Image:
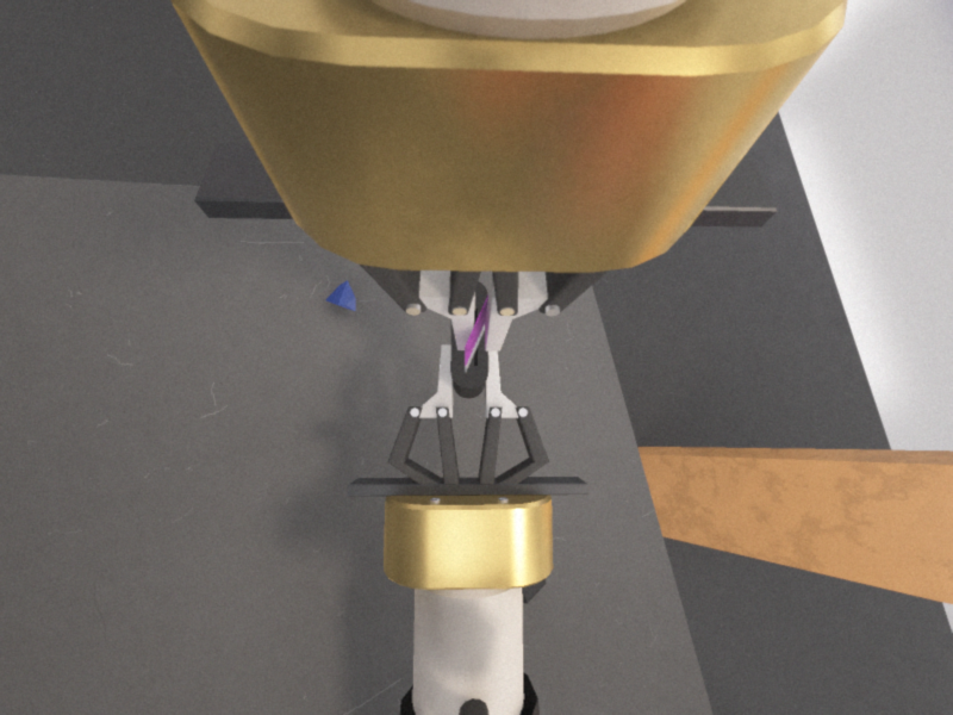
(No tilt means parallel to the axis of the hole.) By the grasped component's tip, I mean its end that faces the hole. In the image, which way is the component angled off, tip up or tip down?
Tip down
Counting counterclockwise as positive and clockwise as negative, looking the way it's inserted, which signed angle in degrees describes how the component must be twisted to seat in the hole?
23°
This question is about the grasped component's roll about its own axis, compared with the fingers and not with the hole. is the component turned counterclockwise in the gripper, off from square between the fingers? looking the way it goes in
no
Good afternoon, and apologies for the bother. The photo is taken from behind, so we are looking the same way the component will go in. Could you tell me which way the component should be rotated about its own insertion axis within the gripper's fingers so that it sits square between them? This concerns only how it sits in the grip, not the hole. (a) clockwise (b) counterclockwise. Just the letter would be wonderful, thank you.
b
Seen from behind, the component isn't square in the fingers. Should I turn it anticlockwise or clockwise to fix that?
anticlockwise
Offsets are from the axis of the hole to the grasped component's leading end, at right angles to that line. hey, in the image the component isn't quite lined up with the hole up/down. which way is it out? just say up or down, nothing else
down
